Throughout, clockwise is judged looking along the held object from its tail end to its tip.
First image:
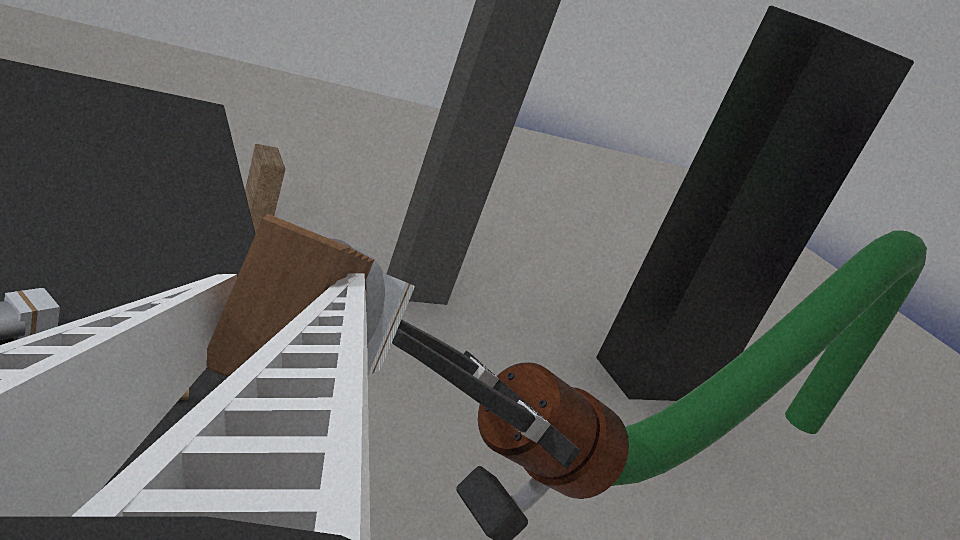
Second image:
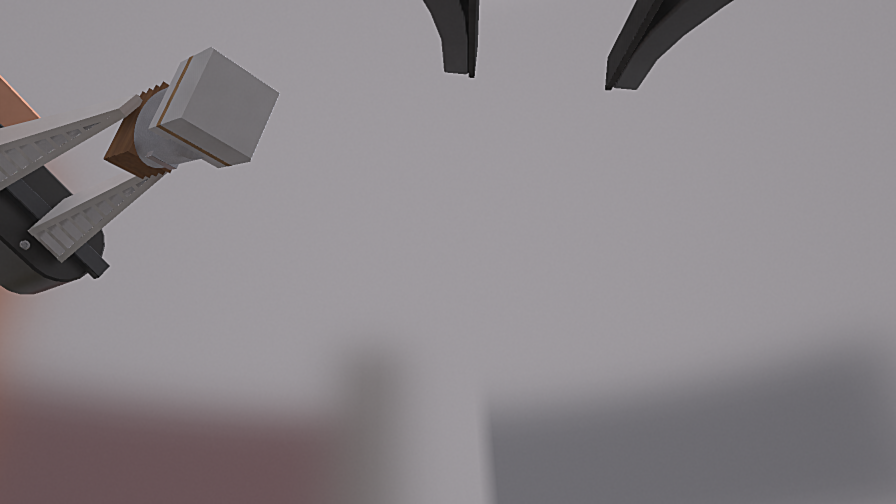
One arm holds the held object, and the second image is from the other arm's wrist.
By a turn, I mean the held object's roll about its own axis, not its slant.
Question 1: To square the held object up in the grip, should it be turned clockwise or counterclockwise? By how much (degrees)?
Counterclockwise, 22°
